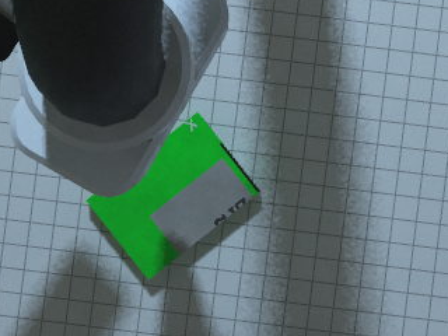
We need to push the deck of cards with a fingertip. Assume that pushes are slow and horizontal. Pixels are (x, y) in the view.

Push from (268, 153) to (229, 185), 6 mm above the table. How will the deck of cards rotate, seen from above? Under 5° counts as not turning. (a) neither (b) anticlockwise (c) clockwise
c
